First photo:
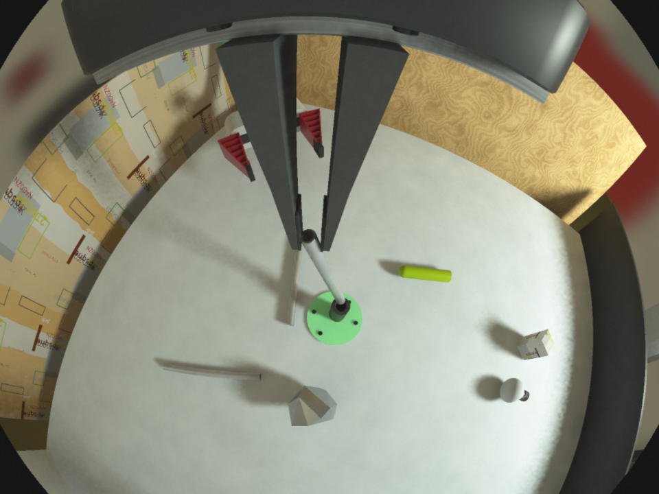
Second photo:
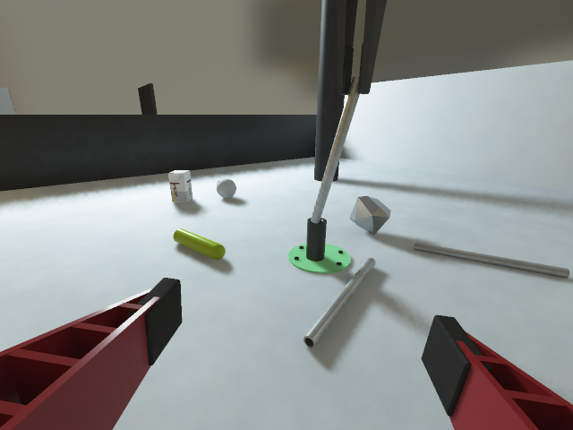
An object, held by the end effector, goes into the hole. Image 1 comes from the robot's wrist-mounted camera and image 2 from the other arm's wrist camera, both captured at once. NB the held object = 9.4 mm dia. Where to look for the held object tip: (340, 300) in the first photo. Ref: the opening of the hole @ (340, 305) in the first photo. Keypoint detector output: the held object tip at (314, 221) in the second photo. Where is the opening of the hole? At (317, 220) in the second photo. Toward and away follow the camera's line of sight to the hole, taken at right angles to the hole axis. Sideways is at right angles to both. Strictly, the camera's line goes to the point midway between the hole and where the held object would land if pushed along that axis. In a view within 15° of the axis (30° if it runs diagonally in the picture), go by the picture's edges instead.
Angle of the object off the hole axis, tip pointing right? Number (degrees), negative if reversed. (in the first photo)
13

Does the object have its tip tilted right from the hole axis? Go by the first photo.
yes

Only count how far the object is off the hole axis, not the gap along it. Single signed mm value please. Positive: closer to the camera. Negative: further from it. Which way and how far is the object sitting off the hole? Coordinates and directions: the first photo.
-5.2

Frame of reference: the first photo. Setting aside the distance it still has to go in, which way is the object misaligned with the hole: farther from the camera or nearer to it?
Farther

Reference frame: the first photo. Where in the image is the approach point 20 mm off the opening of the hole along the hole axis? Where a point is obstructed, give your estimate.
(343, 301)

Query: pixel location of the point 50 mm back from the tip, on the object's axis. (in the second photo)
(329, 174)

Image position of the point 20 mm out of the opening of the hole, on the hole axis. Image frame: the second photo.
(317, 201)

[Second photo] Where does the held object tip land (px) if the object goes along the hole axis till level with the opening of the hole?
(314, 222)

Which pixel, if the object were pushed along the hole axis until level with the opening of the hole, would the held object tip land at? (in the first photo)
(340, 300)

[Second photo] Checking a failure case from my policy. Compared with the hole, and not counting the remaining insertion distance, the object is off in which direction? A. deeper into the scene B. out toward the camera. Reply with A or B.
B

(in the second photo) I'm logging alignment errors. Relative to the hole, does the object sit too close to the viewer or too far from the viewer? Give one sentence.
It sits too close to the viewer.
